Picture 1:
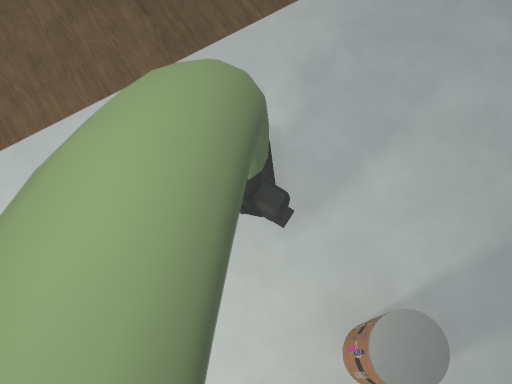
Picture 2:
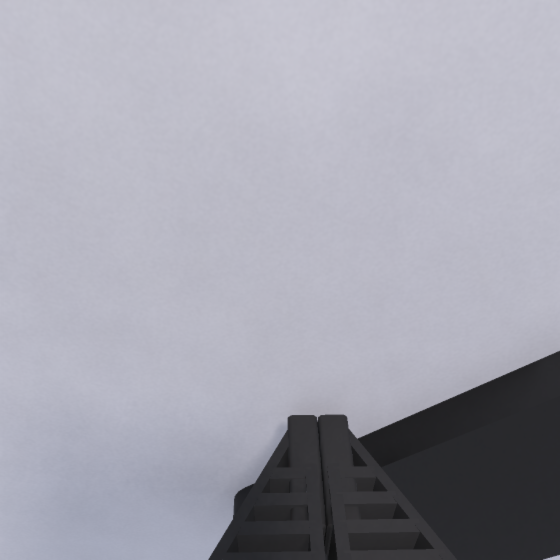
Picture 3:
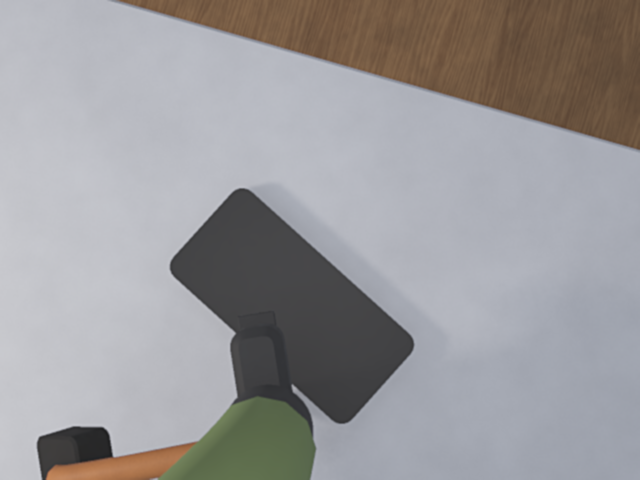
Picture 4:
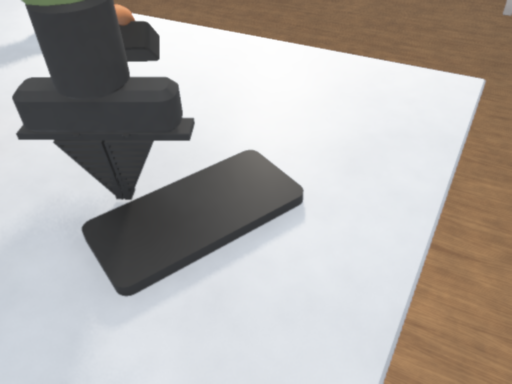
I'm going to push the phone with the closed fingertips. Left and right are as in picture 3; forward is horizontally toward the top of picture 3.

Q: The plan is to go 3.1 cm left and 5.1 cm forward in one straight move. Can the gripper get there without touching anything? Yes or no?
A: No
